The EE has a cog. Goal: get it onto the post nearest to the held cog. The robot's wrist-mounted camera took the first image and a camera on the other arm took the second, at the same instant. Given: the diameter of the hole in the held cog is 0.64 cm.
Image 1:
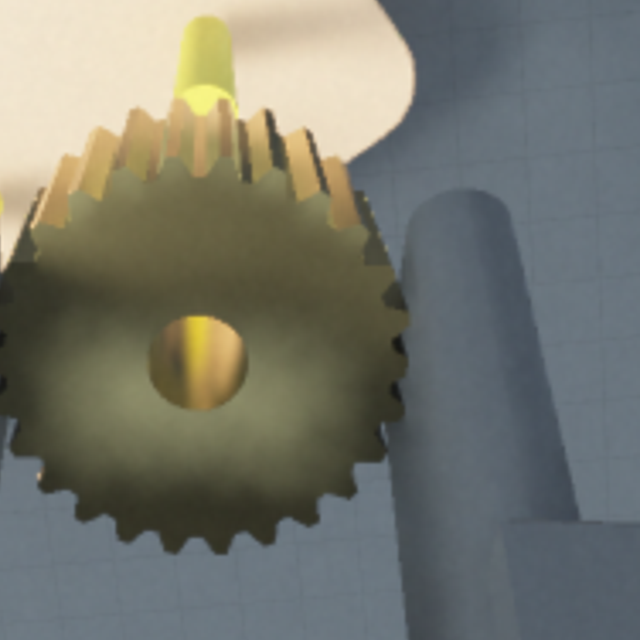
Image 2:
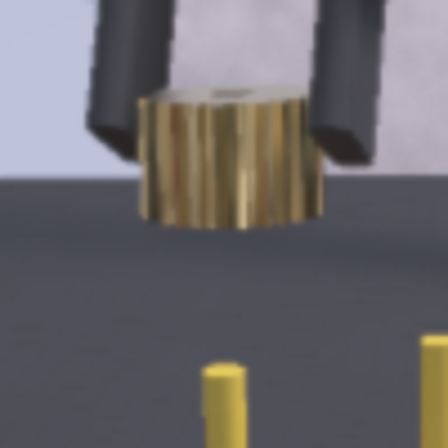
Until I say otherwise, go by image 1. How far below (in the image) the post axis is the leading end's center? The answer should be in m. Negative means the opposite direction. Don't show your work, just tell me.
+0.008
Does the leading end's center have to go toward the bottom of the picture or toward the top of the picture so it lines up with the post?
up
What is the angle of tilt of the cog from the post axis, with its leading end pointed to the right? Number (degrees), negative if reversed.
0
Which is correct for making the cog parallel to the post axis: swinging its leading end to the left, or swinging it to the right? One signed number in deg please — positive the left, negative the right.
0
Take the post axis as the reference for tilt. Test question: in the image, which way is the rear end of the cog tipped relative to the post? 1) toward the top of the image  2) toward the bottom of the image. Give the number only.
2
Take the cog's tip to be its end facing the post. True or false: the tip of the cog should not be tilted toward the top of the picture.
True
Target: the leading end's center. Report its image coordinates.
x=199, y=275
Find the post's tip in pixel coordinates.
x=204, y=119
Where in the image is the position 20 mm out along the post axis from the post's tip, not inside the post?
x=203, y=169
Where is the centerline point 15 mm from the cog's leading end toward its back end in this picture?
x=198, y=348
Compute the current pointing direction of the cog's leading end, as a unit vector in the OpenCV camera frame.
[0.05, -0.30, 0.95]
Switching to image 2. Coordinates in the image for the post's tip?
x=223, y=370
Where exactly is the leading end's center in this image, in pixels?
x=233, y=212
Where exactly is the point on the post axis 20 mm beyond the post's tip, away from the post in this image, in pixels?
x=219, y=237
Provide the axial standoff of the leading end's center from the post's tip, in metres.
0.022 m
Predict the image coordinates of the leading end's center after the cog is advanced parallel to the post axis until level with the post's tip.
x=238, y=356
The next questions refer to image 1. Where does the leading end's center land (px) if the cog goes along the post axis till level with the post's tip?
x=201, y=204
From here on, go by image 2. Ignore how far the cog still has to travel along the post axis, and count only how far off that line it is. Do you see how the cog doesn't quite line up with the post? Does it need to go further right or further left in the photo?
It needs to go further left.
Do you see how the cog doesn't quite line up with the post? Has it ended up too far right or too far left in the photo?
It's ended up too far right.
